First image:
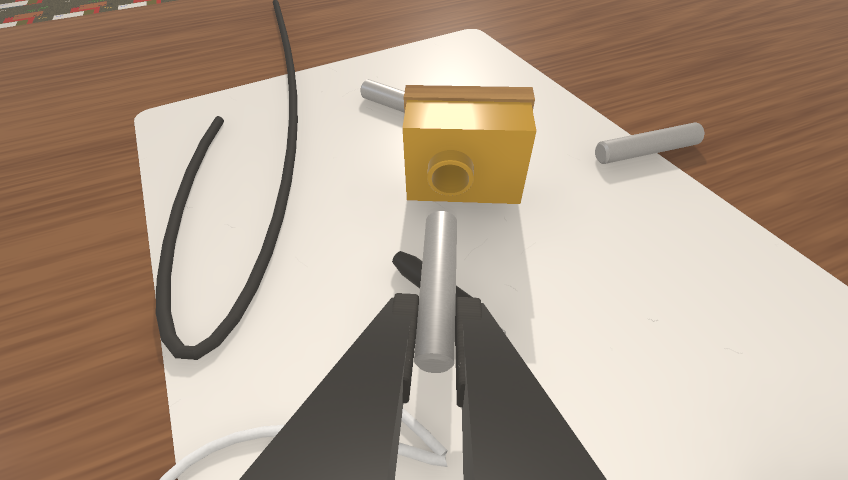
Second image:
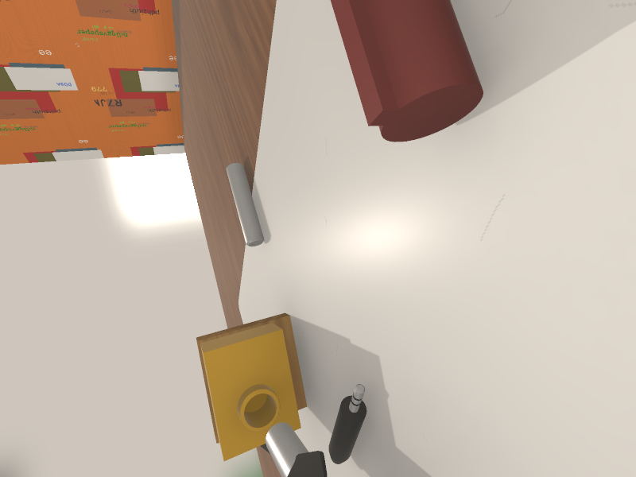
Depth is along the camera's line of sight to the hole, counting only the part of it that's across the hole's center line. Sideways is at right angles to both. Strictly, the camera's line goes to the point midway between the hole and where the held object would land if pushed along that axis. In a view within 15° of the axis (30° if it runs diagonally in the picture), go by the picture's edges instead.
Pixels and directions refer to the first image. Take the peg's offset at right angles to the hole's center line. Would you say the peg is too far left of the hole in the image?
Yes
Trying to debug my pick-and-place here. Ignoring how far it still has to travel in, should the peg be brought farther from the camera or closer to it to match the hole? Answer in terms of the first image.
Closer
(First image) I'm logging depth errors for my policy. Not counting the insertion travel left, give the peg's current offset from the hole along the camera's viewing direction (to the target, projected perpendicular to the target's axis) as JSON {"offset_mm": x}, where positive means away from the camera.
{"offset_mm": 2.2}
